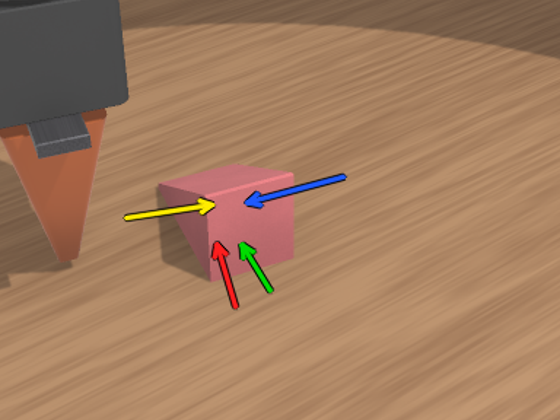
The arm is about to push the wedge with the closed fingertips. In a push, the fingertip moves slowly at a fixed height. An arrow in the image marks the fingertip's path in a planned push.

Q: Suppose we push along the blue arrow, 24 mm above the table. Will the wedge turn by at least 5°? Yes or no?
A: Yes

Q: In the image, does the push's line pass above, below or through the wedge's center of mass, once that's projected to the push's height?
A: Below it

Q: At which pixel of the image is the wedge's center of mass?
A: (230, 208)

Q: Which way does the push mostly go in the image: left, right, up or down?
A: left

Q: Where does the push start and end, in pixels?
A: From (343, 176) to (247, 202)
